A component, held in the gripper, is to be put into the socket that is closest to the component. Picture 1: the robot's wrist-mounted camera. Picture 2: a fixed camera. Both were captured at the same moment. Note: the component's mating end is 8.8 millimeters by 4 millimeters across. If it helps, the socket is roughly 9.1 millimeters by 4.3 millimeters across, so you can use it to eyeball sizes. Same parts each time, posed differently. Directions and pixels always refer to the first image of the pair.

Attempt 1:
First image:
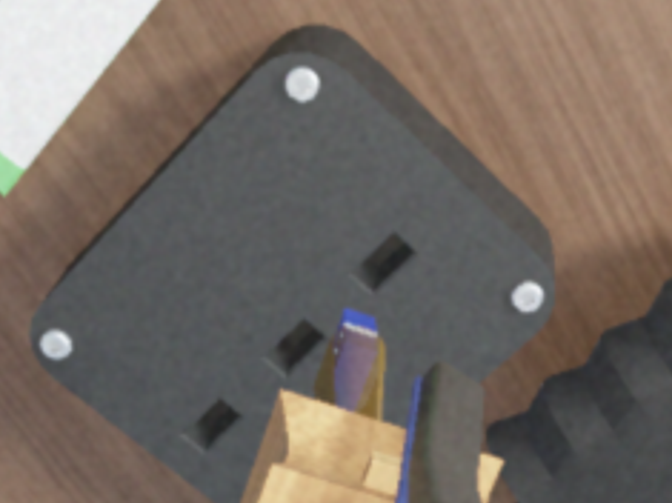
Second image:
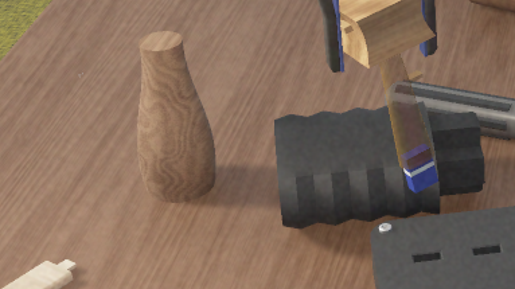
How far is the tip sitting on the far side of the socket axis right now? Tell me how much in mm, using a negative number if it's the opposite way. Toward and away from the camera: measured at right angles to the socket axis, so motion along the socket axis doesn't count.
-1

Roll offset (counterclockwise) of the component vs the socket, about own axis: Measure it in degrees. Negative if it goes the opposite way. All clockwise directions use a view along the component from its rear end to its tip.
23

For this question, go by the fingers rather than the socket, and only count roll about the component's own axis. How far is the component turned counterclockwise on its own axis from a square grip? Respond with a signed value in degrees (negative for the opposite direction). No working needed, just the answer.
14

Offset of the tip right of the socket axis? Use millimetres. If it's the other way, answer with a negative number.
-2
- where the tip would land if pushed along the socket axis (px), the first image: (371, 253)
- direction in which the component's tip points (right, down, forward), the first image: [-0.10, -0.42, 0.90]

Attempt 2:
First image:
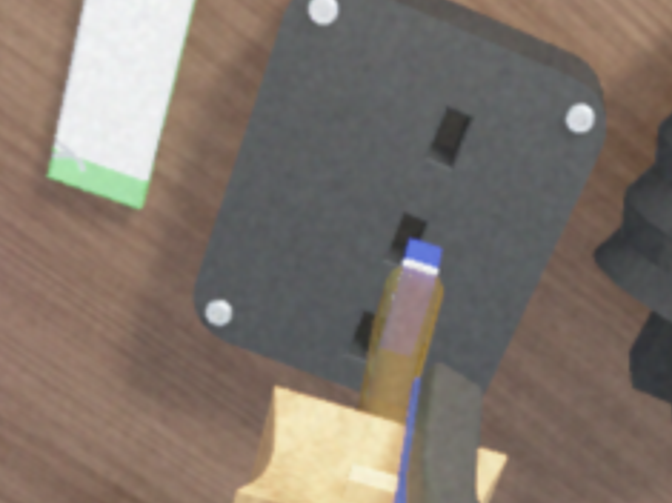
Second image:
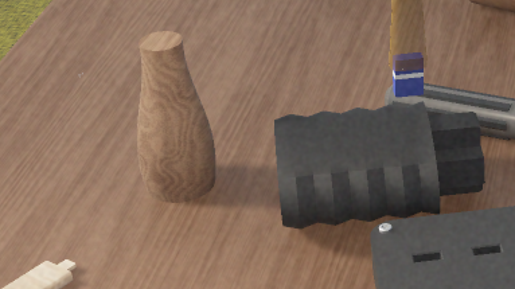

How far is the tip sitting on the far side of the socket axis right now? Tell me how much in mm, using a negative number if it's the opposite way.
-3

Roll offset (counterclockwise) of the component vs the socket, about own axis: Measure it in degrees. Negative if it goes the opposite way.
5

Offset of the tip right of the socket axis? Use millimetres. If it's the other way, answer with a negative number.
-1
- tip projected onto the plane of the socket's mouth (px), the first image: (444, 117)
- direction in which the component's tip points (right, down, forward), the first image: [0.05, -0.55, 0.83]

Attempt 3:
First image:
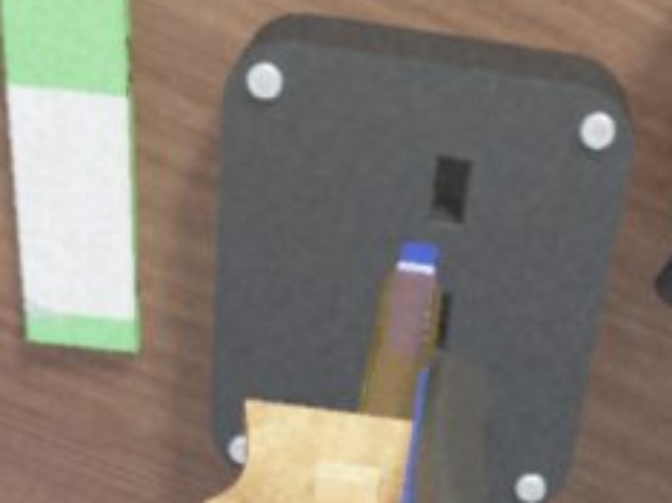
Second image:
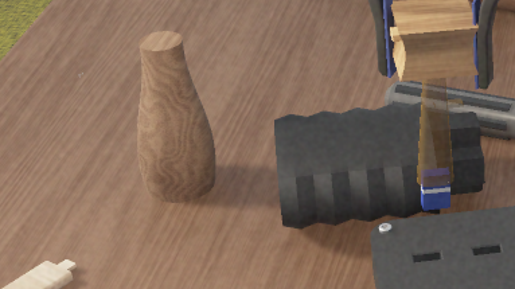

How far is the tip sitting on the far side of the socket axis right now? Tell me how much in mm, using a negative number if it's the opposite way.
3

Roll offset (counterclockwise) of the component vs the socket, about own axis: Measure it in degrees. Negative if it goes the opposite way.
1

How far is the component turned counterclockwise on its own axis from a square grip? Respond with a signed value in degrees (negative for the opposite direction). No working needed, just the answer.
29

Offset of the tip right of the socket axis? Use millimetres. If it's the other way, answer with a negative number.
-2
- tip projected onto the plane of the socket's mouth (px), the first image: (429, 213)
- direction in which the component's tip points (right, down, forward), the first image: [0.06, -0.55, 0.84]

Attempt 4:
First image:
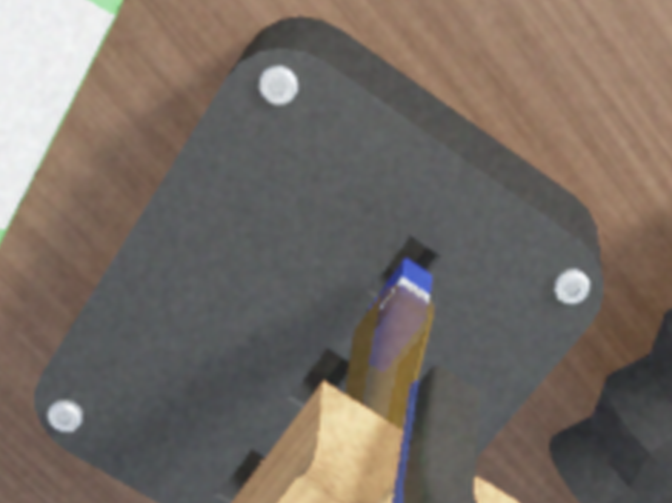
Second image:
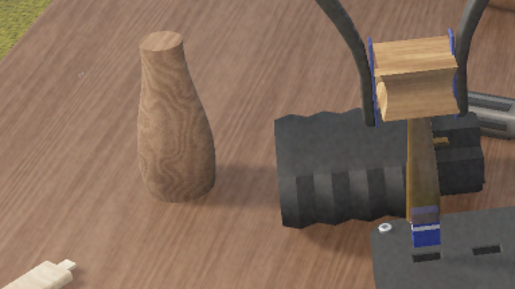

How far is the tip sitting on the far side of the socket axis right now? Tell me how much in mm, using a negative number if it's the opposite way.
0

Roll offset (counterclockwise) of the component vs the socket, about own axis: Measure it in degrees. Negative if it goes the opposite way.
0

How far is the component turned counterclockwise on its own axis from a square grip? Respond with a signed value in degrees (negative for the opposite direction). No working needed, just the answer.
0

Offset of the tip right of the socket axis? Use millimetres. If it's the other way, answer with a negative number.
0
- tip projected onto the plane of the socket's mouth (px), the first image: (403, 274)
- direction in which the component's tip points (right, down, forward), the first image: [0.02, -0.53, 0.85]
